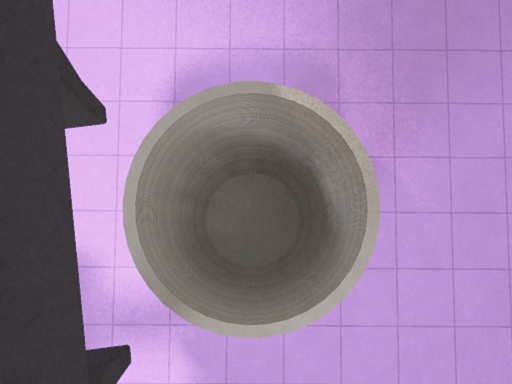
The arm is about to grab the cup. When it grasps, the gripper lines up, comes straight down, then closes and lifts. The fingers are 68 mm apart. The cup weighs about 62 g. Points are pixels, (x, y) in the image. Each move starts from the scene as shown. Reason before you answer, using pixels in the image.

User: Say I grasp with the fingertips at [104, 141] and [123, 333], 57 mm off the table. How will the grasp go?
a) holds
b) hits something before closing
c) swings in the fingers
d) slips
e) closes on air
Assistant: Way in: clear.
Between the pads: nothing. They close 6 mm to the side of it.
Answer: e

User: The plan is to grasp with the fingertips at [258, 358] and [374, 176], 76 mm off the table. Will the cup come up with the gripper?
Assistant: Way in: clear.
The fingers overlap it by 22 mm from their tips.
They meet a corner or a slope.
That's too steep for friction to hold.
Answer: No.
